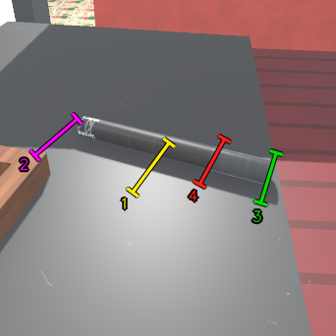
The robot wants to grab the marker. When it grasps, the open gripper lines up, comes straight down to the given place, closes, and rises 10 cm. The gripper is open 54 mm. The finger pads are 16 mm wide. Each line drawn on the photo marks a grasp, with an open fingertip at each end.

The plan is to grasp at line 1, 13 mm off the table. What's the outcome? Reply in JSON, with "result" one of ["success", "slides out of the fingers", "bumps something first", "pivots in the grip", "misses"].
{"result": "bumps something first"}
